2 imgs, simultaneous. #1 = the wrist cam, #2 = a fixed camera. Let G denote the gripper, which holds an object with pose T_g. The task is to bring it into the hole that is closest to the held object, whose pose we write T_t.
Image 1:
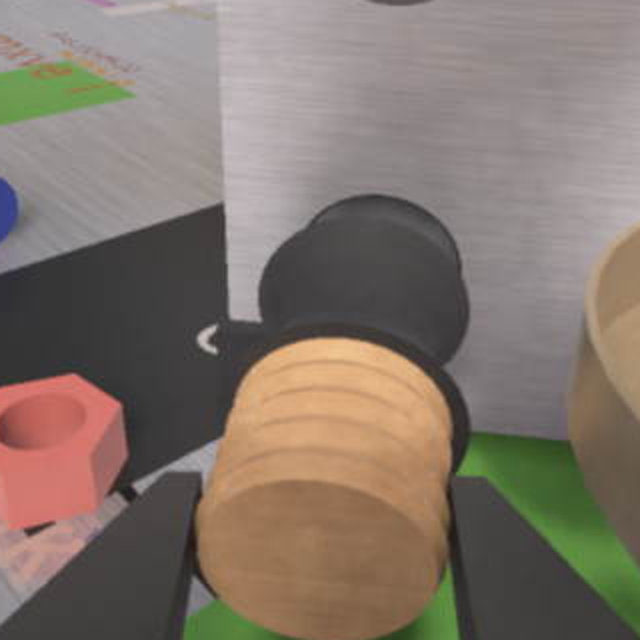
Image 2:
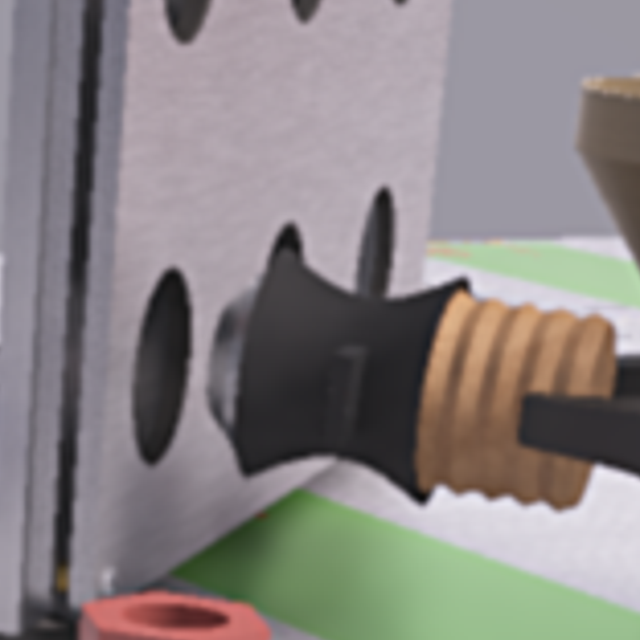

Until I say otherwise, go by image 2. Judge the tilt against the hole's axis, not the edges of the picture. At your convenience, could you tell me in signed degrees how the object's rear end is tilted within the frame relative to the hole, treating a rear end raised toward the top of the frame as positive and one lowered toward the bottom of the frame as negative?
-3°
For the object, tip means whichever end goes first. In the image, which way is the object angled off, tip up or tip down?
Tip up
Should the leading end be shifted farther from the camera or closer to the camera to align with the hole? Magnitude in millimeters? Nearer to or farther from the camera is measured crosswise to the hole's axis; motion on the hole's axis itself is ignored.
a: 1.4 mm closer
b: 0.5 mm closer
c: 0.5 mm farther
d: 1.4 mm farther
d
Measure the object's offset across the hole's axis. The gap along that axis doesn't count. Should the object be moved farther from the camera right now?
Yes
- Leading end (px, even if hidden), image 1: (366, 286)
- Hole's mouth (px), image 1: (377, 271)
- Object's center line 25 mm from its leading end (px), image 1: (350, 375)
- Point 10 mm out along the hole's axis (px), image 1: (372, 298)
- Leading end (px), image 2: (223, 358)
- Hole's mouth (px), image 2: (163, 367)
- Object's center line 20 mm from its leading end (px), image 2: (342, 376)
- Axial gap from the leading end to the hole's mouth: 10.5 mm
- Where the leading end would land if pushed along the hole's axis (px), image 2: (162, 351)
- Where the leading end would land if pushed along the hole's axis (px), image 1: (372, 258)
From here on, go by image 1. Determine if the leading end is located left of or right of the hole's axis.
Left
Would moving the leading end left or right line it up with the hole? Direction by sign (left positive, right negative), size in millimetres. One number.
-1.3
